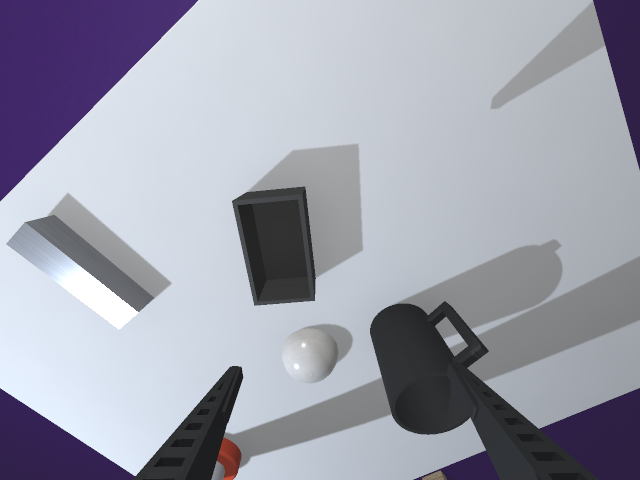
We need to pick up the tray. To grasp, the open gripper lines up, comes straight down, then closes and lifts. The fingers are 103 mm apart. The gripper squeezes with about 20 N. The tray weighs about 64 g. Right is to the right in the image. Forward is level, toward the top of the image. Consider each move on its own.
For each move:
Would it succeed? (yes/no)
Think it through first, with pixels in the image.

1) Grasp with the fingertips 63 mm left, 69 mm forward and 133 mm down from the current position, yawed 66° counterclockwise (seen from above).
Open fingertips: (246, 239) and (283, 133)
Their height above the table: 25 mm
Way in: a finger hits the tray at (244, 249).
Answer: no

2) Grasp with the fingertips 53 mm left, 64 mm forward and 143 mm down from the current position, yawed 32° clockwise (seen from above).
Open fingertips: (227, 165) and (324, 221)
Their height above the table: 15 mm
Way in: clear.
The fingers overlap it by 31 mm from their tips.
They meet a corner or a slope.
That's too steep for friction to hold.
Answer: no

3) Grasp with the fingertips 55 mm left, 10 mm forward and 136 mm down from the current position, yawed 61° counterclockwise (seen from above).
Open fingertips: (257, 289) and (300, 204)
Their height above the table: 23 mm
Way in: a finger hits the tray at (299, 210).
Answer: no
